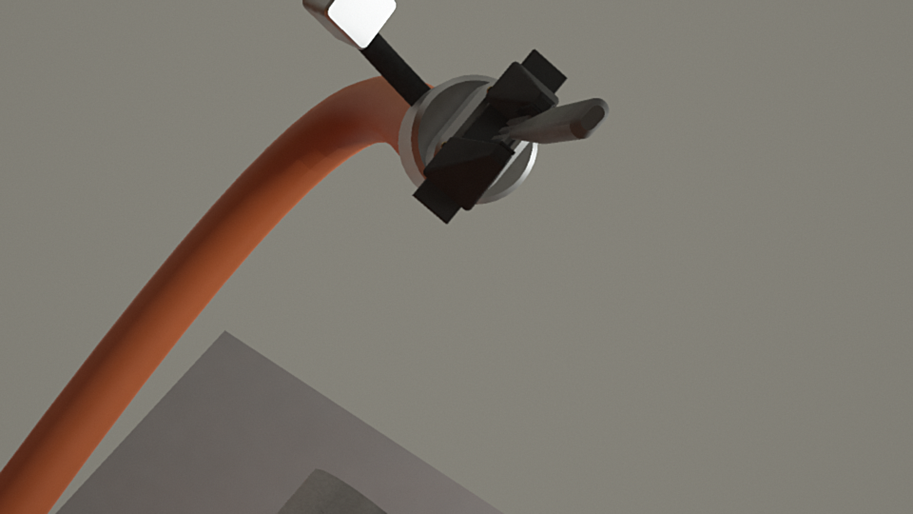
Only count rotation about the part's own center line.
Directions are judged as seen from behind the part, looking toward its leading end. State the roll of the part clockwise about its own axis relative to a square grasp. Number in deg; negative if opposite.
-4
